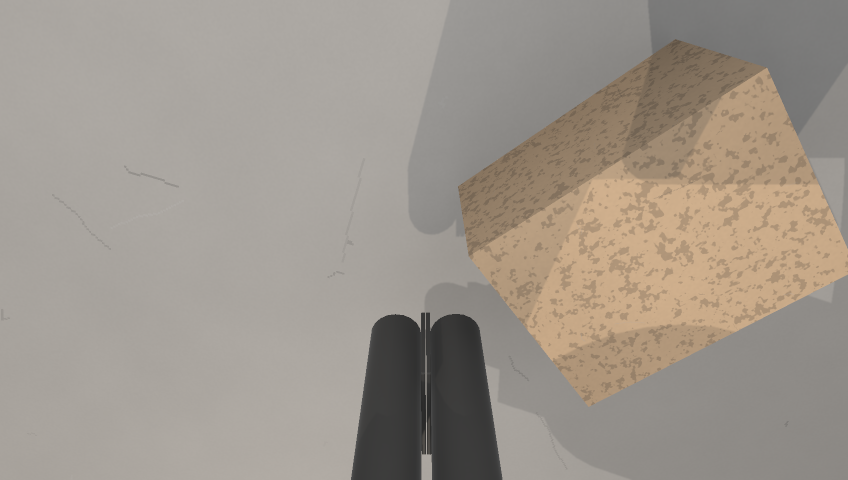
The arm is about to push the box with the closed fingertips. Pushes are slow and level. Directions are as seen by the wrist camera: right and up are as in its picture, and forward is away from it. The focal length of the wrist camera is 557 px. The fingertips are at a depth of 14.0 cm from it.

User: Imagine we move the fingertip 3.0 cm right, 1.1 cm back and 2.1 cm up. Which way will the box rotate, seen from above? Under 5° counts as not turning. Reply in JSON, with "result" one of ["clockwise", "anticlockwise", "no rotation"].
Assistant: {"result": "no rotation"}
